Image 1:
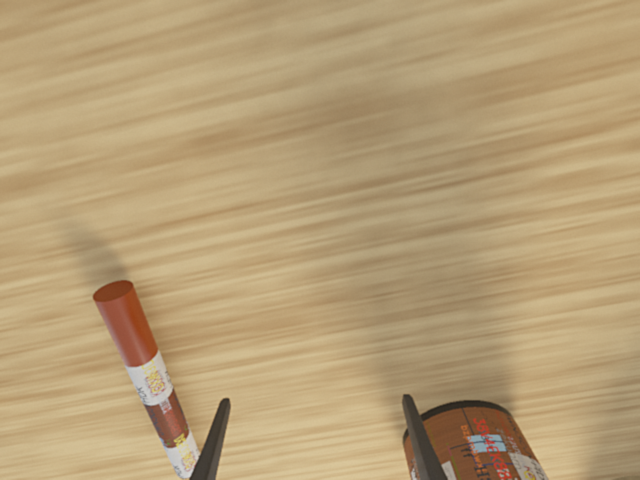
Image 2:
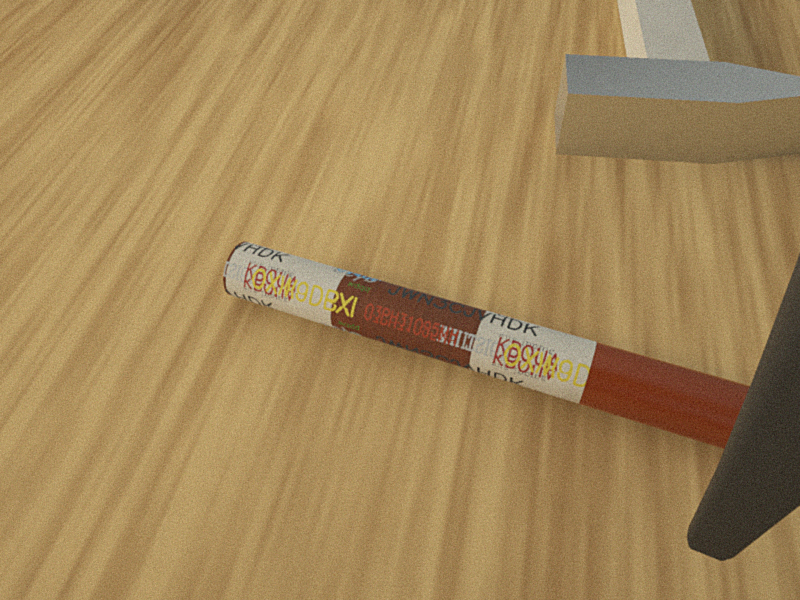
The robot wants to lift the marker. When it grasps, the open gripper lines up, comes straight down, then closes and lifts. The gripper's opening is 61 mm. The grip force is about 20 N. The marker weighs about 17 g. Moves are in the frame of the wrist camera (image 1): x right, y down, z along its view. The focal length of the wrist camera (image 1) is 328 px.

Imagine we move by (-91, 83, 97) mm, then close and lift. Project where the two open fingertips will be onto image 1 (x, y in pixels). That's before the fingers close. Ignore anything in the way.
(130, 456) and (225, 454)

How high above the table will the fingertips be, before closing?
5 mm

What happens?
It's held firmly, and lifts cleanly.

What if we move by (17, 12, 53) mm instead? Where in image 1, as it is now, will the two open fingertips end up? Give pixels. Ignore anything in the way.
(291, 374) and (409, 371)

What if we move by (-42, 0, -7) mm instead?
(97, 412) and (281, 408)

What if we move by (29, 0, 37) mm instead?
(315, 363) and (445, 360)
